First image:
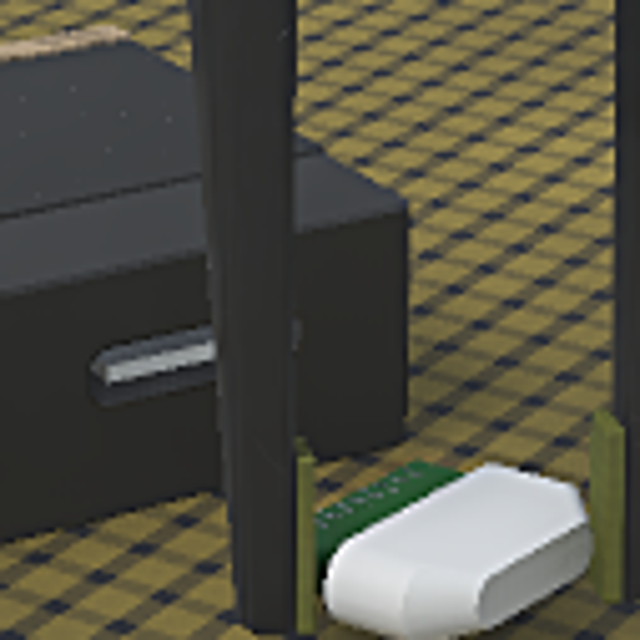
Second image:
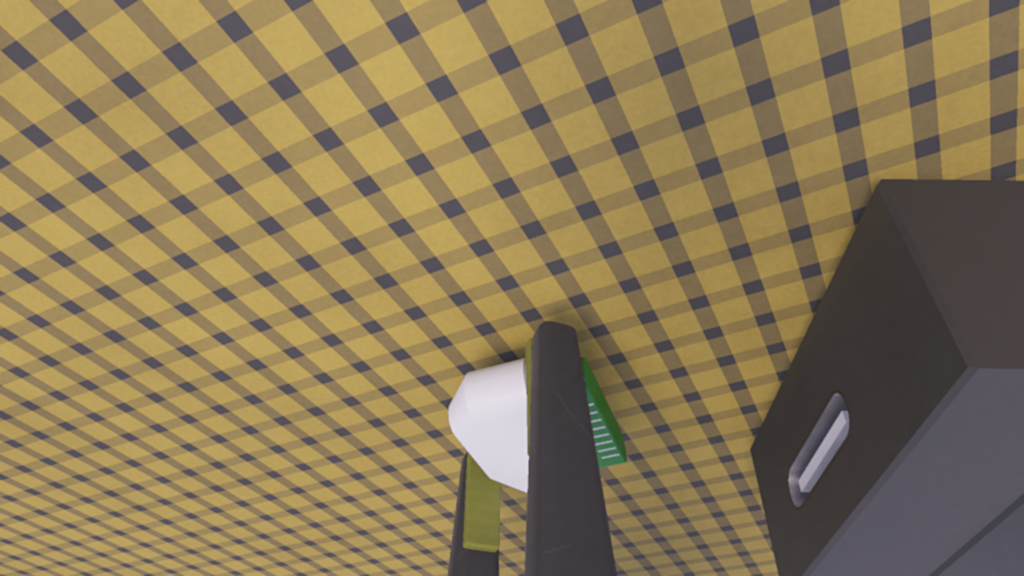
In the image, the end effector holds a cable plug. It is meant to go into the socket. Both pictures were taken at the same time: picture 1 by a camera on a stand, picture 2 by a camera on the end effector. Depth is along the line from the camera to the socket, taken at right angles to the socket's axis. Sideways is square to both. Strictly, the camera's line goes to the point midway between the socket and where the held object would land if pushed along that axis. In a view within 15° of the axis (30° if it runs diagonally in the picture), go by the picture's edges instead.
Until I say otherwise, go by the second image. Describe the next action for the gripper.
Tilt the cable plug's back end 13° toward the top of the picture and 16° nearer to the camera, pivoting on its leading end. Move the cable plug 6.8 mm toward the bottom of the picture and 4.5 mm nearer to the camera. Then push it straight in.
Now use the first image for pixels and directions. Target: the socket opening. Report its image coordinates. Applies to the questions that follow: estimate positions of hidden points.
(195, 357)
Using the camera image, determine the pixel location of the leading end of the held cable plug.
(351, 521)
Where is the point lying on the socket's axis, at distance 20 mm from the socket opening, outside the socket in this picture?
(276, 411)
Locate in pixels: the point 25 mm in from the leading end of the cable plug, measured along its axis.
(518, 570)
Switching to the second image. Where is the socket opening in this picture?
(815, 453)
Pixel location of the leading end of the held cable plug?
(607, 412)
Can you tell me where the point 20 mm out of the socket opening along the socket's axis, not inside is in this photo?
(704, 451)
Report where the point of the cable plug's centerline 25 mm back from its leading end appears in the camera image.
(485, 439)
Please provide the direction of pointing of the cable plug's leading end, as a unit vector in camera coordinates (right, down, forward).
[0.94, -0.26, -0.23]
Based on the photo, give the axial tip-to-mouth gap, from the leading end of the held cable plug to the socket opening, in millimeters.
37.1 mm
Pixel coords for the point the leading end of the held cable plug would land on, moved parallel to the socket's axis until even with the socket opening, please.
(803, 416)
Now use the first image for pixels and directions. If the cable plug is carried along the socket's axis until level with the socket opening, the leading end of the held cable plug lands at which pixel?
(197, 414)
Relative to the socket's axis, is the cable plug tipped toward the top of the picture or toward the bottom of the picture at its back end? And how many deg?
Up, 15°
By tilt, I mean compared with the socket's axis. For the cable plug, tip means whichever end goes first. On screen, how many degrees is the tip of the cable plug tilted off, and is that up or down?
15°, down
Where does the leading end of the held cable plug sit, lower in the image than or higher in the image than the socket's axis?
Lower
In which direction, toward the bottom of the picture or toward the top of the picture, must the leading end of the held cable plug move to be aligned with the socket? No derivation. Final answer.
Up
